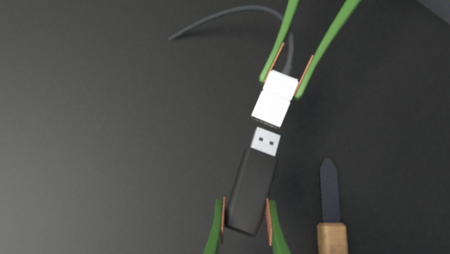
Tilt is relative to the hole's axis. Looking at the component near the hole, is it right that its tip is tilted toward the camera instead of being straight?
No

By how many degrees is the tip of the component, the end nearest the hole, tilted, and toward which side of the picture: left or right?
5.4° to the left

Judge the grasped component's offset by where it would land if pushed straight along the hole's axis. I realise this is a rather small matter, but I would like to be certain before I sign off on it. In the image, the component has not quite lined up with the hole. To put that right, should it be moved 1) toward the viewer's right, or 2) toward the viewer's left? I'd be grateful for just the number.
2

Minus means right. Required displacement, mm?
3.0 mm

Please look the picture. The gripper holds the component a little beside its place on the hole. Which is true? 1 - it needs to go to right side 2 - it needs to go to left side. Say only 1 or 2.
2

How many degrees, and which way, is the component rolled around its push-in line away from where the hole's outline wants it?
7.7° clockwise.

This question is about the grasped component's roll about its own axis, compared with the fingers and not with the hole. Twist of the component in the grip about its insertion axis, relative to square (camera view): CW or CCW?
CW

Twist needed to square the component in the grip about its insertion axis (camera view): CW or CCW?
CCW
